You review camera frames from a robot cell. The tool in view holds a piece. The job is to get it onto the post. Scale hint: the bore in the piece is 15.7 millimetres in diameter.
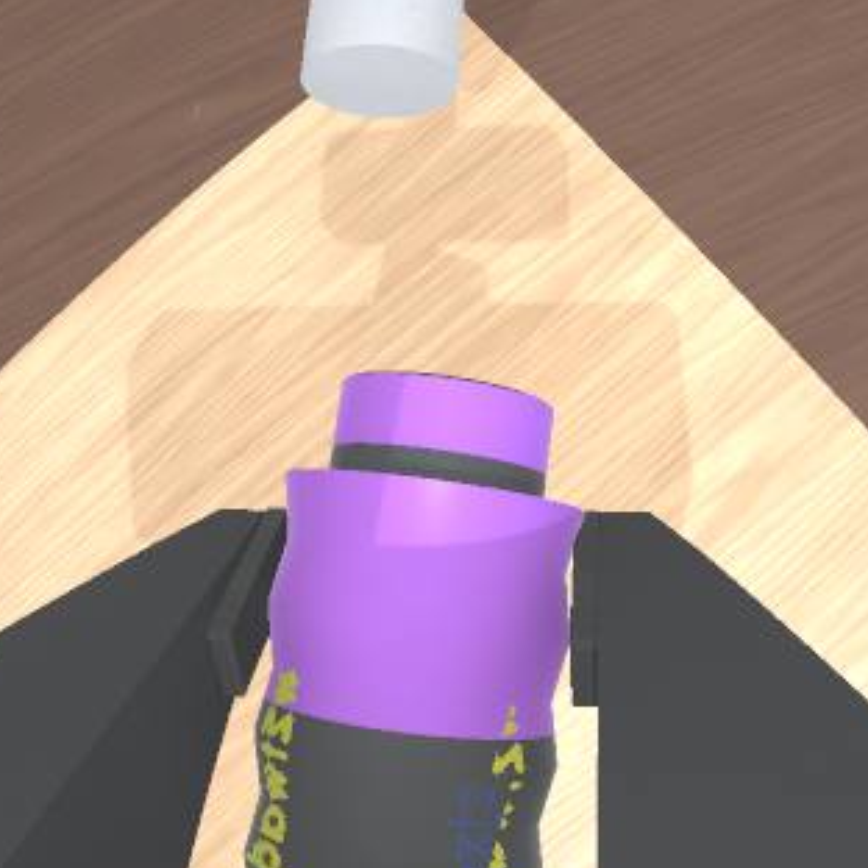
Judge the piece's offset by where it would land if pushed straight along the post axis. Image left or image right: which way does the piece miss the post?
Image right
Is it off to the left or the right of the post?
right
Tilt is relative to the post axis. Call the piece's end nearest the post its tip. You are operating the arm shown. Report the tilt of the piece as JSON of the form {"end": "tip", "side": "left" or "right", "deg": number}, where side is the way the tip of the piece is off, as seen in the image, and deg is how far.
{"end": "tip", "side": "right", "deg": 7}
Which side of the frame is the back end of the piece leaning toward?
Left
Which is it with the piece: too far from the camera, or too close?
Too far from the camera, 16.0 mm.
